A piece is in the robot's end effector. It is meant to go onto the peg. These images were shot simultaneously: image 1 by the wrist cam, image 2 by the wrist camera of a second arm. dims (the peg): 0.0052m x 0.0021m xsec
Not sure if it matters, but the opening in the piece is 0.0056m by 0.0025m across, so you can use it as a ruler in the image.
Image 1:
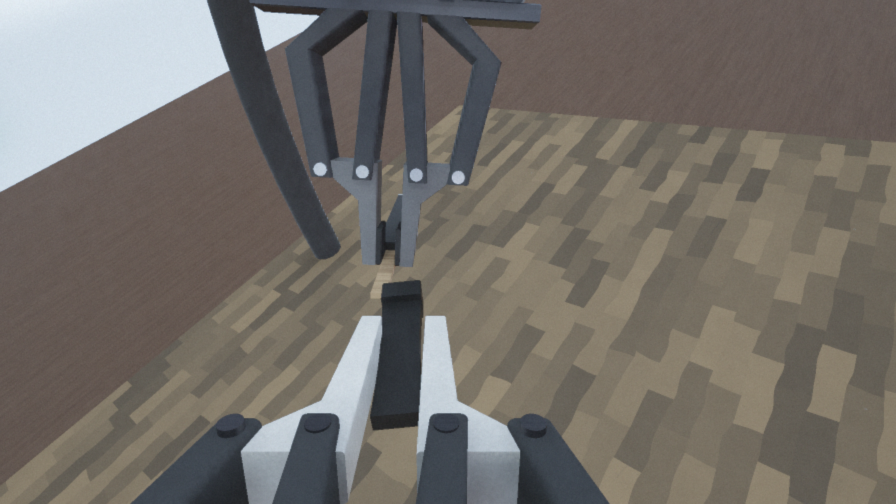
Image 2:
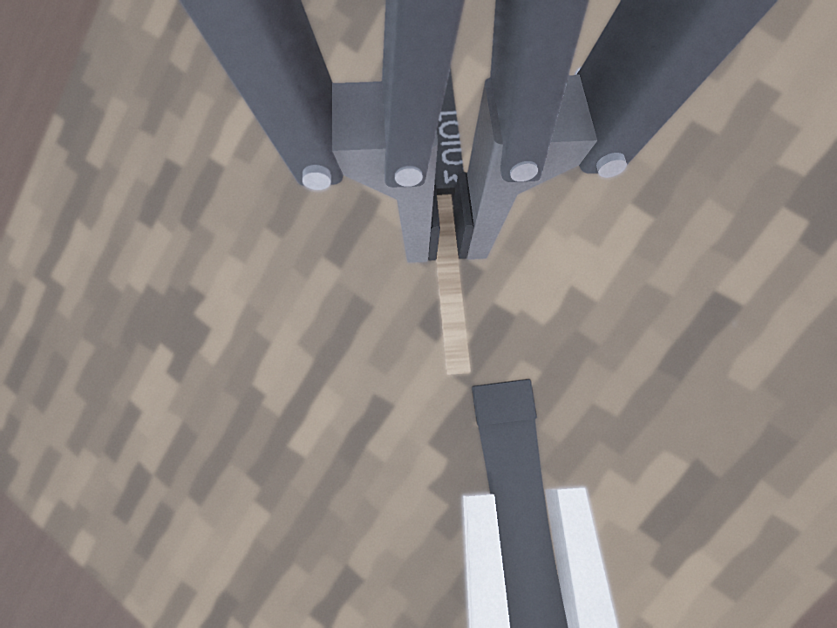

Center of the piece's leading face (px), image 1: [403, 292]
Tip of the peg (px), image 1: [378, 295]
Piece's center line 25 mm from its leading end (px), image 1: [400, 343]
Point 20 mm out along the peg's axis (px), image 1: [369, 323]
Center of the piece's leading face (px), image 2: [499, 382]
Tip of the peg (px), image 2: [458, 373]
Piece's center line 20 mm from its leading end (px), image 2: [514, 479]
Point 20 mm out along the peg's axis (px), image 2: [468, 468]
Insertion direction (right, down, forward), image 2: [-0.07, -0.94, 0.34]
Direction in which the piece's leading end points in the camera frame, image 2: [-0.12, -0.98, 0.17]
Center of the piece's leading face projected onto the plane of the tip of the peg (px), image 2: [497, 367]
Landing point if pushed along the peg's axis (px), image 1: [403, 289]

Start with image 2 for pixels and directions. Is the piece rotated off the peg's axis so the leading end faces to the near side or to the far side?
Near side

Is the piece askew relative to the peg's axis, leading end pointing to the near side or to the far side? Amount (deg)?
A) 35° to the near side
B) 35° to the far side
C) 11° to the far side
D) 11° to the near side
D

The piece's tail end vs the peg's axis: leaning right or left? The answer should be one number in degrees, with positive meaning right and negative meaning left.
+1

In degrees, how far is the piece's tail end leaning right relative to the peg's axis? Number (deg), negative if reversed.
+1

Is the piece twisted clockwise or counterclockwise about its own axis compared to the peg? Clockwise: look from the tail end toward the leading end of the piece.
Counterclockwise

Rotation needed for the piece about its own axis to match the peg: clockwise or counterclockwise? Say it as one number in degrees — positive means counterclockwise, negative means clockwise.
-6

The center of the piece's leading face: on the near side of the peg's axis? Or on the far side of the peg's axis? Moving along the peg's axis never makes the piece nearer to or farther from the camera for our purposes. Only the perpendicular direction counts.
Near side

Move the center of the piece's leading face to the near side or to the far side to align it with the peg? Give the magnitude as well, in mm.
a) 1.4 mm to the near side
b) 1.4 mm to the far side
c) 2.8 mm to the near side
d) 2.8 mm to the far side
b

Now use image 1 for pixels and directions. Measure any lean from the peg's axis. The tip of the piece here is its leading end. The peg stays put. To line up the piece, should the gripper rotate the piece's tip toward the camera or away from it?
Rotate the tip 9° away from the camera.
